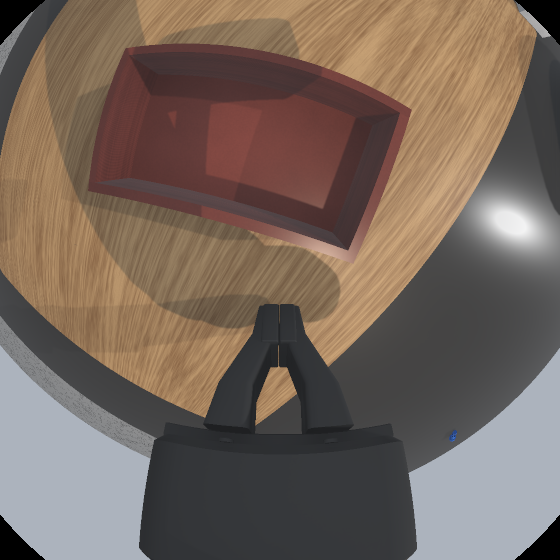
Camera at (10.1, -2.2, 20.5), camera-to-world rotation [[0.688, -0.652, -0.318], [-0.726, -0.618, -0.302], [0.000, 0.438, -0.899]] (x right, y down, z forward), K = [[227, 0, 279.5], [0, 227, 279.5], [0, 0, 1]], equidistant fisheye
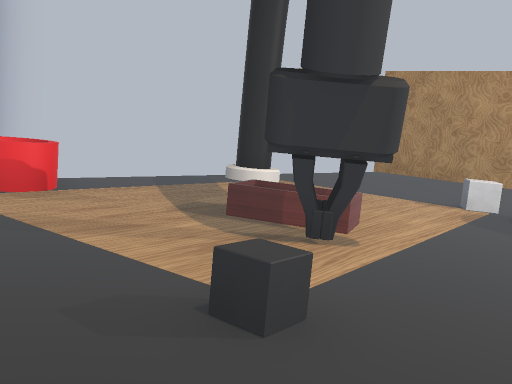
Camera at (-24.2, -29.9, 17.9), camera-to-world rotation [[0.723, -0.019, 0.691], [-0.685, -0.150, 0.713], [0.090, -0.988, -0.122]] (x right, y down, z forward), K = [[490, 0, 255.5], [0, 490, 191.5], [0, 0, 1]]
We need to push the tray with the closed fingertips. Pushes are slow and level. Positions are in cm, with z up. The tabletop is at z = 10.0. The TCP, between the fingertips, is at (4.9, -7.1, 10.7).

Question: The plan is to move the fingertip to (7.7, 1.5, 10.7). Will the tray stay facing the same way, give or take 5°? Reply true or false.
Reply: false

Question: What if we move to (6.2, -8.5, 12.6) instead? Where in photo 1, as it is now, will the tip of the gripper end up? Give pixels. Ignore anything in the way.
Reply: (319, 343)
